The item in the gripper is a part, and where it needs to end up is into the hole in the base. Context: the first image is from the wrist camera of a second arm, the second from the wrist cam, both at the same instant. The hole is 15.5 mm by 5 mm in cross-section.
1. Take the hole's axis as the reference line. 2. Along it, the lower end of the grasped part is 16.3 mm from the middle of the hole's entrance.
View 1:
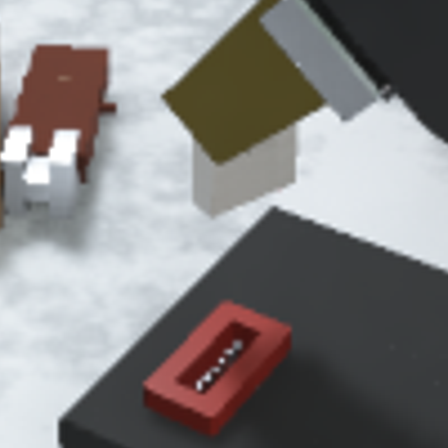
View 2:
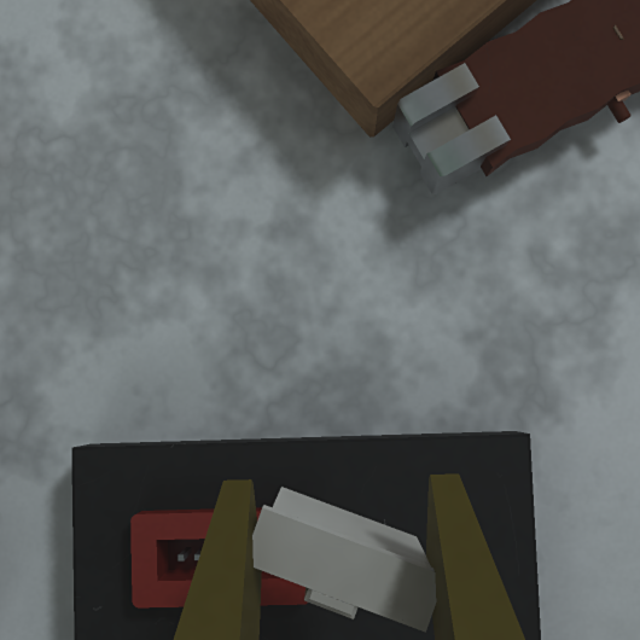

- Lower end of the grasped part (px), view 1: (243, 194)
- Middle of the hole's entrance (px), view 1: (219, 356)
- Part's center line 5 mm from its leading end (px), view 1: (245, 165)
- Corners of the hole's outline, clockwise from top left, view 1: (232, 319), (262, 332), (204, 395), (173, 381)
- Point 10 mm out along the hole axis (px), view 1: (219, 299)
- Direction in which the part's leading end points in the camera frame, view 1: [0.00, 0.88, 0.47]
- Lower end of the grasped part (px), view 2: (341, 531)
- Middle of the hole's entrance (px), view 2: (219, 559)
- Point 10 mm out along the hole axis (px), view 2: (209, 573)
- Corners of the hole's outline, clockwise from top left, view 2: (156, 539), (282, 536), (283, 578), (157, 581)
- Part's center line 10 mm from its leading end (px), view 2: (342, 548)
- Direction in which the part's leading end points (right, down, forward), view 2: [0.06, 0.06, 1.00]
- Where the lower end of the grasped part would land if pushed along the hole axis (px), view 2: (340, 513)
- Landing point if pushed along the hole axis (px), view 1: (242, 286)

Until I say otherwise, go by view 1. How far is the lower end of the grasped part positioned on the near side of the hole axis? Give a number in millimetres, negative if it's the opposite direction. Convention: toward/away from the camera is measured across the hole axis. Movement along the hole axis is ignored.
-15

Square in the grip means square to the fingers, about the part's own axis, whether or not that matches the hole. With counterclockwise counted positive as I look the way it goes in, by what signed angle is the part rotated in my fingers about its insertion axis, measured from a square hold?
-22°

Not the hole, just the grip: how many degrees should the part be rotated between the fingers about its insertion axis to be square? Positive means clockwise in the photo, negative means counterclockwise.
-22°

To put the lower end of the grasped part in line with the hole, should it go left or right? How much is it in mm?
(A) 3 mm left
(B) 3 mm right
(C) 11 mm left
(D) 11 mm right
A

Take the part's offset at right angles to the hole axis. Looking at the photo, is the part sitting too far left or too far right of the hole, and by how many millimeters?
Too far right, 3 mm

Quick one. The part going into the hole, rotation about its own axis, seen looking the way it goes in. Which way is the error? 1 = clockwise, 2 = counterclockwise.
1

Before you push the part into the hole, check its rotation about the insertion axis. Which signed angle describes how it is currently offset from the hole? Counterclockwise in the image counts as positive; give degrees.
-22°

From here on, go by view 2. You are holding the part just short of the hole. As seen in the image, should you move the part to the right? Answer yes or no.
No

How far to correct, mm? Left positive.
15 mm

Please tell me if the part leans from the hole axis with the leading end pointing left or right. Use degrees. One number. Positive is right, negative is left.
0
